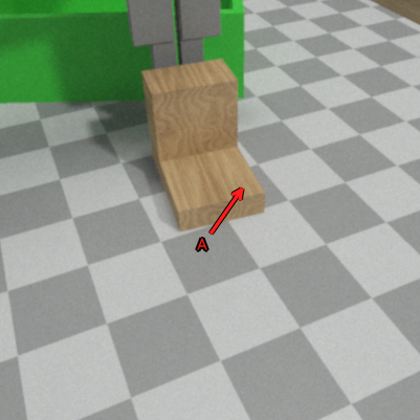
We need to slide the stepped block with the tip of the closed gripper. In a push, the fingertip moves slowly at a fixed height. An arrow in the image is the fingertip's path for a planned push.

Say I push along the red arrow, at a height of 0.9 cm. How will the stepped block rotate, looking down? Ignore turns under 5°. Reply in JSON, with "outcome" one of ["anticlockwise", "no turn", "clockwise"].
{"outcome": "anticlockwise"}
